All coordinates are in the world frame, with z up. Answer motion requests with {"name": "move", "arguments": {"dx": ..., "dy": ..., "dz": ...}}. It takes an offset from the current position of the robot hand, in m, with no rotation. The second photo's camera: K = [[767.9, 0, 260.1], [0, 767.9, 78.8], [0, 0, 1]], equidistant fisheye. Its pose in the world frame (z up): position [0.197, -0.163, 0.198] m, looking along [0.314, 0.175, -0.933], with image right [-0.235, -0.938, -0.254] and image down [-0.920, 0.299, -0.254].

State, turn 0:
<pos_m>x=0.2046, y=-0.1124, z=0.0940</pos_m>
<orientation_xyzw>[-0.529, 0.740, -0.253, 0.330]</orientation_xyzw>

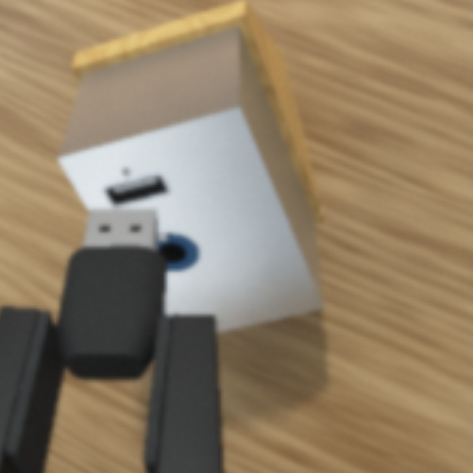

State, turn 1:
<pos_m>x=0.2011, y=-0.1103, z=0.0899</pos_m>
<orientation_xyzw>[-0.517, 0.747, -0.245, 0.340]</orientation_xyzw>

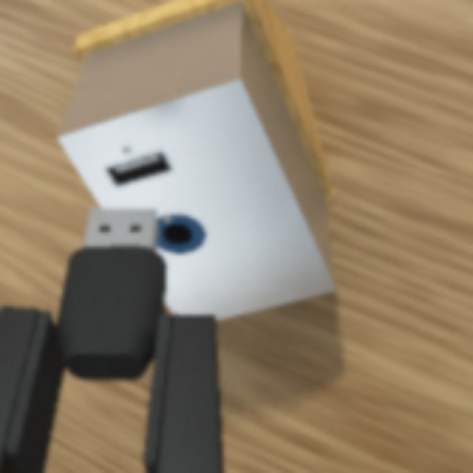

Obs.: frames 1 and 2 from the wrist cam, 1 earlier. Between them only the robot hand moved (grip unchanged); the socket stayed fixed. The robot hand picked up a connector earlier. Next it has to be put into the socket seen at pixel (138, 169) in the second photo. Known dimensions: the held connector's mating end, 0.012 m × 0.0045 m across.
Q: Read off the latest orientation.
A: [-0.517, 0.747, -0.245, 0.340]

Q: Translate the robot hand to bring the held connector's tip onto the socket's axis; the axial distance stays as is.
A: {"name": "move", "arguments": {"dx": -0.0022, "dy": 0.0010, "dz": -0.0026}}

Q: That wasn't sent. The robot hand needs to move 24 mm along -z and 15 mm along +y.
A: {"name": "move", "arguments": {"dx": 0.0000, "dy": 0.0150, "dz": -0.0240}}

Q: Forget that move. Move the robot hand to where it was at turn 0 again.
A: {"name": "move", "arguments": {"dx": 0.0035, "dy": -0.0021, "dz": 0.0041}}
